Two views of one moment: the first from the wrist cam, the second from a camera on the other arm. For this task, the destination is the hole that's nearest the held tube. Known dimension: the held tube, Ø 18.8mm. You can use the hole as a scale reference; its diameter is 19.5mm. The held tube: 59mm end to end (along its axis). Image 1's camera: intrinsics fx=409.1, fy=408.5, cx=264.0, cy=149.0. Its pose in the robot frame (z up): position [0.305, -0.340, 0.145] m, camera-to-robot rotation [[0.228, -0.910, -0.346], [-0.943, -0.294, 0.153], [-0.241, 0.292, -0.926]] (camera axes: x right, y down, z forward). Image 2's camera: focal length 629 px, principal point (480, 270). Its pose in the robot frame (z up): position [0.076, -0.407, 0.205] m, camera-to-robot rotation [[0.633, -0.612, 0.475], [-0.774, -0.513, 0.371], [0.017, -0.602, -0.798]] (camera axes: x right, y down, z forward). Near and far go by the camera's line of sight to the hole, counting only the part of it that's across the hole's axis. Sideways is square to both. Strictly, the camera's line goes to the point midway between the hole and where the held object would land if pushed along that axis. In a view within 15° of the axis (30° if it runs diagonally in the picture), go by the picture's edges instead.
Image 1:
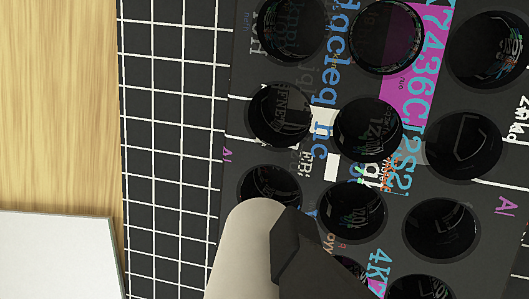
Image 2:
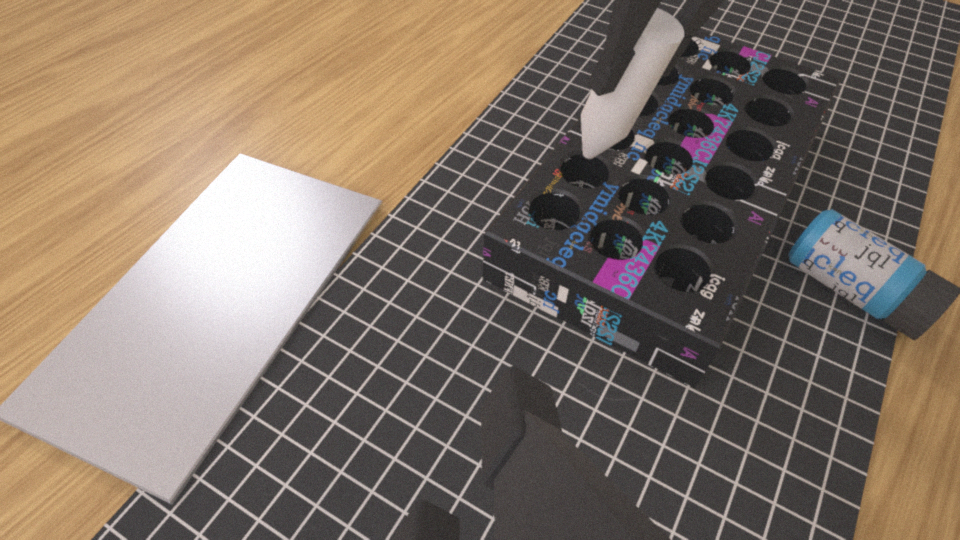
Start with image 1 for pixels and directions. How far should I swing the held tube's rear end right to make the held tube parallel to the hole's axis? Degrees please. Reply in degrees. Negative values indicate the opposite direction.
-9
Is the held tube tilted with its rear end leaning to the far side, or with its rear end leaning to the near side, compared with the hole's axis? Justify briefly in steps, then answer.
Tip at (263, 205)
30 mm back along its center line: (258, 257)
If it were straight, that would be at (231, 260)
The difference has a component of 14.8 px to the near side
At about 3.65 px/mm, that's 14.8 / 3.65 = 4.1 mm
Its rear end leans asin(4.1 / 30) = 8° that way, so its tip points to the far side
Answer: Near side
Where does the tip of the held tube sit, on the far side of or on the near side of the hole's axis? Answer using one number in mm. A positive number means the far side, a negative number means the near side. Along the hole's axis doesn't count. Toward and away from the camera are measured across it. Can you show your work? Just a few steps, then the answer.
Image 1: tip at (263, 205), hole at (268, 196)
Image 2: tip at (588, 154), hole at (585, 168)
Let g be the gap along the axis, d the offset away from image 1's camera, and s the offset to the right in image 1
s ≈ 0.0 mm
In image 1 it looks 3.3 mm out along the axis: 0.46 g + 0.89 d = 3.3
In image 2 it looks 5.8 mm out along the axis: 0.73 g - 0.53 d - 0.43 s = 5.8
Solving: g = 7.7 mm, d = -0.3 mm
Answer: -0.3
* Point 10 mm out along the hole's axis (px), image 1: (260, 209)
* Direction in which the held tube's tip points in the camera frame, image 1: [0.03, -0.26, 0.97]
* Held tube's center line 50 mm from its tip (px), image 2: (644, 47)
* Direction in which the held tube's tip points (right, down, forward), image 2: [-0.22, 0.55, 0.81]
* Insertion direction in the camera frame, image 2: [-0.02, 0.60, 0.80]
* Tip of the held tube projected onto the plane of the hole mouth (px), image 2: (585, 168)
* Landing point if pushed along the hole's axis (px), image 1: (269, 195)
